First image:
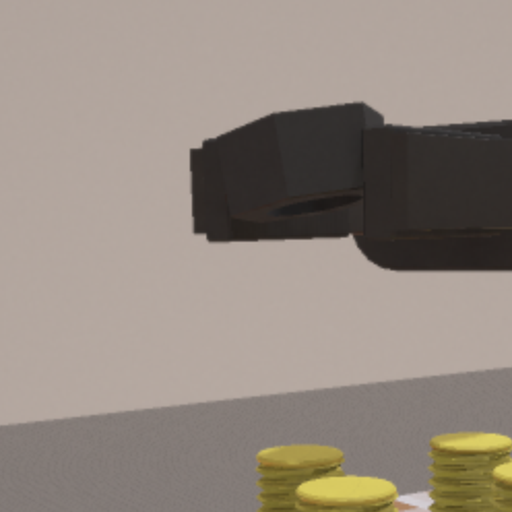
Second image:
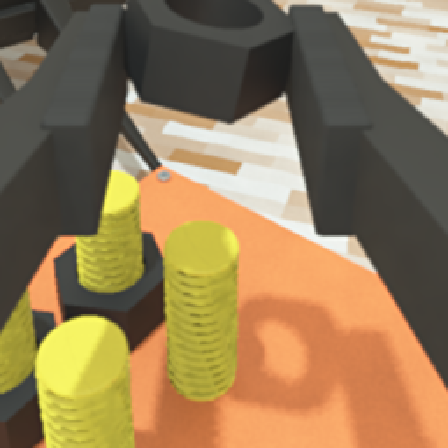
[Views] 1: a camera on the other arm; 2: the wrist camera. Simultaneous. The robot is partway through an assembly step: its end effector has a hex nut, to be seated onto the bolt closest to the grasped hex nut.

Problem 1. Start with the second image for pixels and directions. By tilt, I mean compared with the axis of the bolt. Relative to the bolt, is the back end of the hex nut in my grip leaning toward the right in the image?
Yes

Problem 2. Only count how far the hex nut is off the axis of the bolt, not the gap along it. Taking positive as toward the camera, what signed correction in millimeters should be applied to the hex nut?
-5.9 mm

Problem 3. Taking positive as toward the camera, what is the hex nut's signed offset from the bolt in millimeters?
+5.9 mm
